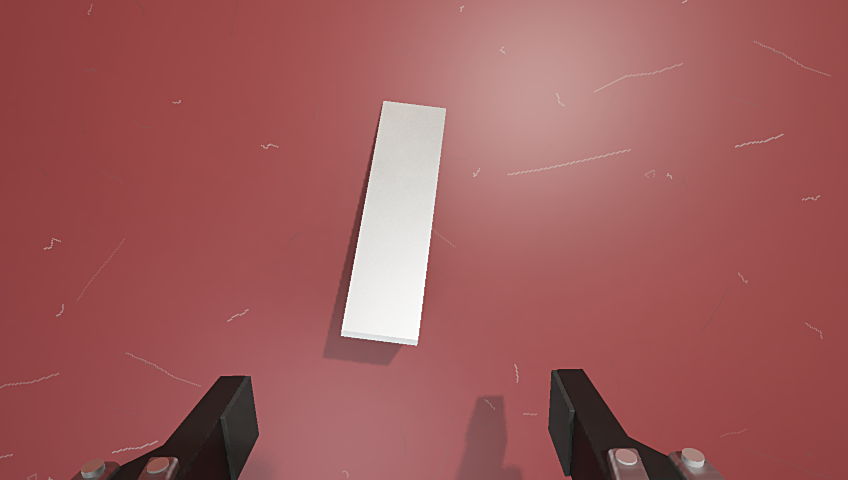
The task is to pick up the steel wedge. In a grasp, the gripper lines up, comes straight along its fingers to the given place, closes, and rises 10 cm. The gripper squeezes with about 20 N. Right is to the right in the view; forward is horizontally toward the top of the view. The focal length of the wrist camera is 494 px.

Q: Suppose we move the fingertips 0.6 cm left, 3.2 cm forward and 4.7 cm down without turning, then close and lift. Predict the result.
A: It's held firmly, and lifts cleanly.

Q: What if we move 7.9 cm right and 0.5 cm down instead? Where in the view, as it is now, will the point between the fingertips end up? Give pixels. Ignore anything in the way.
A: [647, 398]

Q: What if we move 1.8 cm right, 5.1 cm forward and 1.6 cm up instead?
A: [464, 245]

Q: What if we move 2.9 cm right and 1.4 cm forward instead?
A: [495, 359]

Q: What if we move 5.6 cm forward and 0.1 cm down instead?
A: [401, 225]

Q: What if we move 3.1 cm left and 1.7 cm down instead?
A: [316, 385]

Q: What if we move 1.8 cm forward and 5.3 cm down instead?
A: [408, 315]
